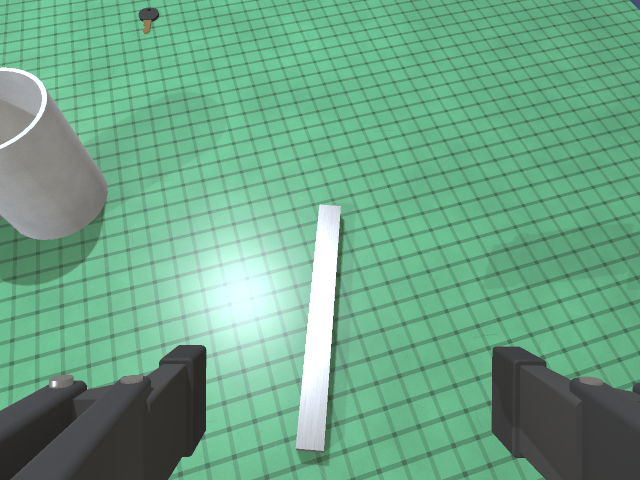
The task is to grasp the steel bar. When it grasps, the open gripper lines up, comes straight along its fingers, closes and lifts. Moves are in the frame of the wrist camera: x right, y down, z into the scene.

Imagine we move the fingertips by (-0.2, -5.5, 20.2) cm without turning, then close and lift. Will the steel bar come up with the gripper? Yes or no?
Yes
